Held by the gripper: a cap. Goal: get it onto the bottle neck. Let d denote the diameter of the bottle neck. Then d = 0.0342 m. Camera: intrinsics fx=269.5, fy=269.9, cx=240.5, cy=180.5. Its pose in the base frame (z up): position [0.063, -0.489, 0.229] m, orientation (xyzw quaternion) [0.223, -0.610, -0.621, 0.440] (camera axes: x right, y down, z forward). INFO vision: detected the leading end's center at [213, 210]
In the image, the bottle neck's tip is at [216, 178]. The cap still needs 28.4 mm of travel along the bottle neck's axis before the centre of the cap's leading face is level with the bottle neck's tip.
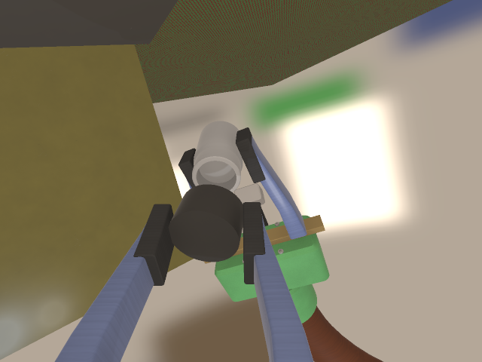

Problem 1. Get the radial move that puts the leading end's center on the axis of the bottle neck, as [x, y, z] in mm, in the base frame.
[1.0, -2.1, -4.0]

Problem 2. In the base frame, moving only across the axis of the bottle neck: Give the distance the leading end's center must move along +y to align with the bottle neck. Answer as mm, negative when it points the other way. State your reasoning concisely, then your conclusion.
Move right ≈ -0.5 mm, along [-0.55, -0.74, 0.39]
Move to the far side ≈ -4.6 mm, along [-0.16, 0.55, 0.82]
y: -0.5 × -0.74 + -4.6 × 0.55 = -2.2 mm
Answer: -2.2

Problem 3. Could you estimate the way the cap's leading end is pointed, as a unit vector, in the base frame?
[-0.89, 0.26, -0.38]

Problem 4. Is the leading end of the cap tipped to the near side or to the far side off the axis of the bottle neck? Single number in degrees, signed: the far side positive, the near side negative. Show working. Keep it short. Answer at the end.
If it were straight, the cap would be seen about 42° from end-on
It's seen about 44° from end-on
Its tail end leans 44 - 42 = 2° to the far side, so its leading end points to the near side
Answer: -2

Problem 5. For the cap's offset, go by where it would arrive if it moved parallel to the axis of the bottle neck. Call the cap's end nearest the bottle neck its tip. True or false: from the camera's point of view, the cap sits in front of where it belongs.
False

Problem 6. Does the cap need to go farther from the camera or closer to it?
Closer to the camera, by 4.6 mm.

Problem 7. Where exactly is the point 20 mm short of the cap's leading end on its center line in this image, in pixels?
[205, 233]

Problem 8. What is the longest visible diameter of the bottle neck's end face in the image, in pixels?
47 px

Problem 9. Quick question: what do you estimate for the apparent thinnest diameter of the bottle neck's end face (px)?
39 px

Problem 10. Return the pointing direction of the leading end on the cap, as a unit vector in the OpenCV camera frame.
[0.14, -0.57, 0.81]

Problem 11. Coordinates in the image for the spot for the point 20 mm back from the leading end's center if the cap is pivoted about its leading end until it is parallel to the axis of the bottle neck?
[210, 233]

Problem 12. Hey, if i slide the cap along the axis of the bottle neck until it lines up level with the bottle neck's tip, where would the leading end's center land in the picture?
[216, 183]
